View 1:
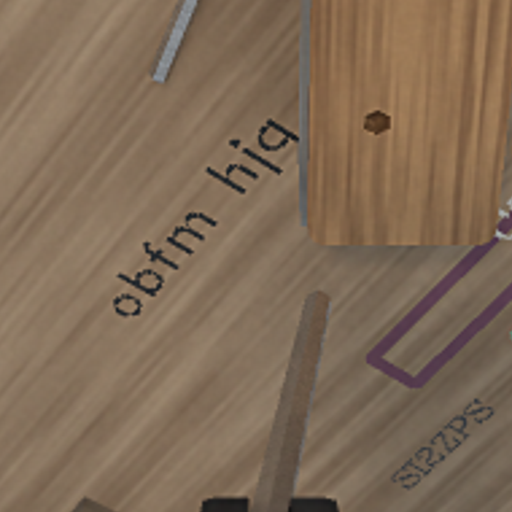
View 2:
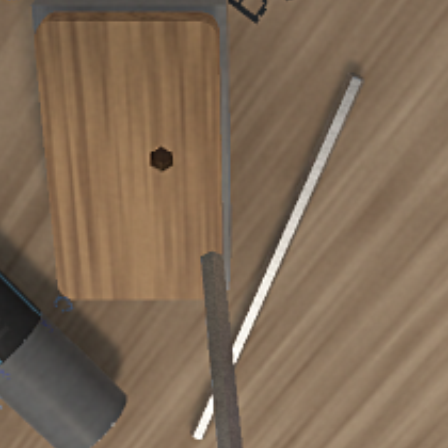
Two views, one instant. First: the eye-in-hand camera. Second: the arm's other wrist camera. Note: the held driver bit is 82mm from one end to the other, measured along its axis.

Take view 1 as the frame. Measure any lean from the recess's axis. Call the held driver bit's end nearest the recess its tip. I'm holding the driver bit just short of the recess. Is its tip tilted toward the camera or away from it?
Away from the camera.

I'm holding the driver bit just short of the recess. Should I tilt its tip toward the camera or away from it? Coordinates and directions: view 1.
Toward the camera.

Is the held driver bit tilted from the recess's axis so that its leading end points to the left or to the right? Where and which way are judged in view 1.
right

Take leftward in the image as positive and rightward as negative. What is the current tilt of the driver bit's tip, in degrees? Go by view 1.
-3.0°
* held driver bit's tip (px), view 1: [318, 302]
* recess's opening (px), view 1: [376, 123]
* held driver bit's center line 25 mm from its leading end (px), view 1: [304, 361]
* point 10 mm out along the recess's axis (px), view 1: [380, 160]
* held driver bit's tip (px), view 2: [211, 259]
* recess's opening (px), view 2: [161, 159]
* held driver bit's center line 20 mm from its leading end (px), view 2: [222, 372]
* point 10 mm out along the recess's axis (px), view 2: [157, 179]
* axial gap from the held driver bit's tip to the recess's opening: 42.8 mm
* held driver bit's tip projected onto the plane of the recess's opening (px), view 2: [219, 158]
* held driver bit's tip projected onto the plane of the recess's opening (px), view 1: [310, 124]

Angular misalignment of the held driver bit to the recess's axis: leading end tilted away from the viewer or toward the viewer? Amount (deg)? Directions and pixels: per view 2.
toward, 21.7 deg
